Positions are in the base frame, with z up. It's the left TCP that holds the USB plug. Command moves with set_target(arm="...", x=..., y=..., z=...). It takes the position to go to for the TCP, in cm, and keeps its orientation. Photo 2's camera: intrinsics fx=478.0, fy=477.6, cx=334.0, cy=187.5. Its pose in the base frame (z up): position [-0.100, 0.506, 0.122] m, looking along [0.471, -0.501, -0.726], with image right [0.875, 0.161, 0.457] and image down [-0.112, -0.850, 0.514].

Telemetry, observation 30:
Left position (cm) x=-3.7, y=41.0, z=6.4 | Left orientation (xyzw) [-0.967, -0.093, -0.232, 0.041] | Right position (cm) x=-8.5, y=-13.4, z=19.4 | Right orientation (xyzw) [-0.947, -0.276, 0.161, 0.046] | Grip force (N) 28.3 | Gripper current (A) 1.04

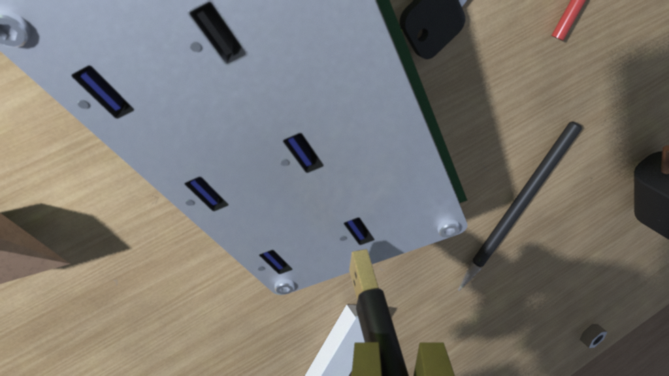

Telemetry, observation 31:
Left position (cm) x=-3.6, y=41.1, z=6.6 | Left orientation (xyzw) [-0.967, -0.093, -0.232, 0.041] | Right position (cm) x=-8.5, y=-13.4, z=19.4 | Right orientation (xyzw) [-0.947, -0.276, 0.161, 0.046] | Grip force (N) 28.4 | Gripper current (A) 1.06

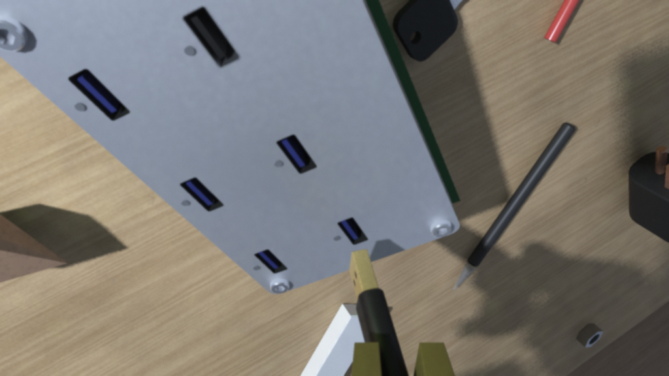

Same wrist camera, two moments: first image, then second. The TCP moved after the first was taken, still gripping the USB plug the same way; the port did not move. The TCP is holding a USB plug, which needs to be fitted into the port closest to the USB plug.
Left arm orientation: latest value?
[-0.967, -0.093, -0.232, 0.041]

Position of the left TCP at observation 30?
x=-3.7, y=41.0, z=6.4

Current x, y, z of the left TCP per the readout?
x=-3.6, y=41.1, z=6.6
